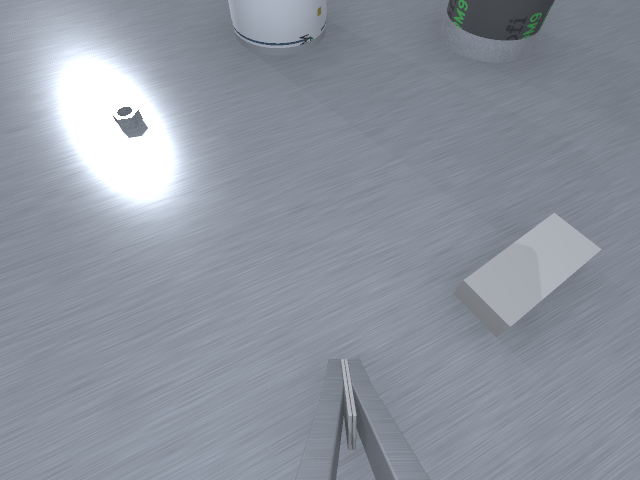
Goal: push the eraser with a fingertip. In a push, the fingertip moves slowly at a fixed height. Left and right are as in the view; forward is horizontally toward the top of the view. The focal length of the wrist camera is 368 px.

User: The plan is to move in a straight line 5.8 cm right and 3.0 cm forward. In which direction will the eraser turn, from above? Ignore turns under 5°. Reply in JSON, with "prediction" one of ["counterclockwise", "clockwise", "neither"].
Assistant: {"prediction": "neither"}
